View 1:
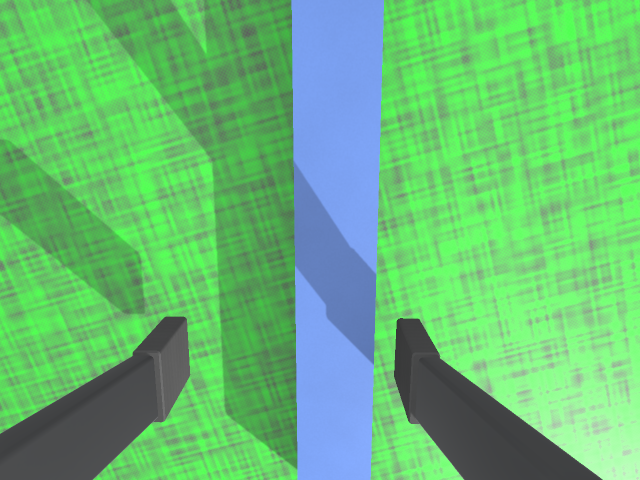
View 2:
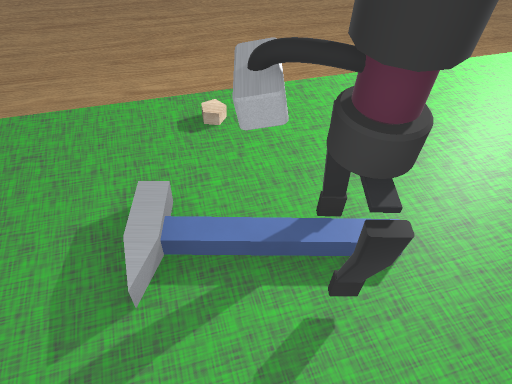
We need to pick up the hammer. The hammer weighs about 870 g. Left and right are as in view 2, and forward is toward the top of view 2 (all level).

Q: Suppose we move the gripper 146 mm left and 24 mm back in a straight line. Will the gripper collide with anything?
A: Yes
